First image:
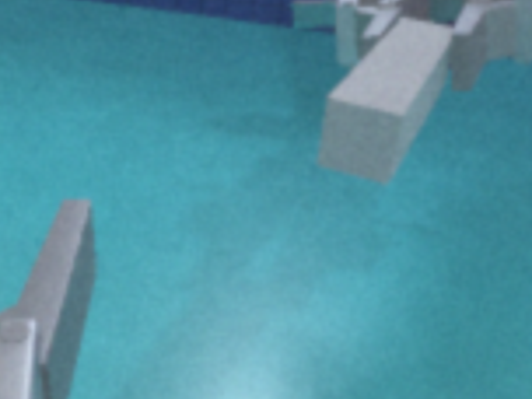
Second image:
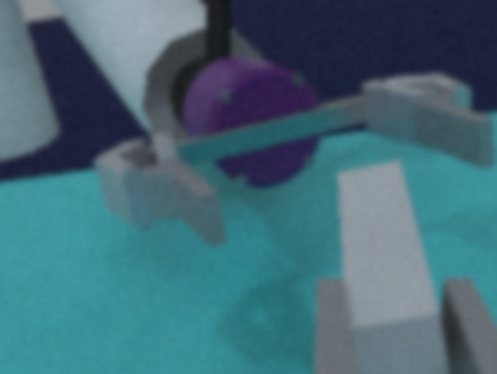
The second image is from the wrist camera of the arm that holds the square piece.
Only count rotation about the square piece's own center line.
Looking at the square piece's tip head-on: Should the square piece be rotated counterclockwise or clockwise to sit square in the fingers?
counterclockwise
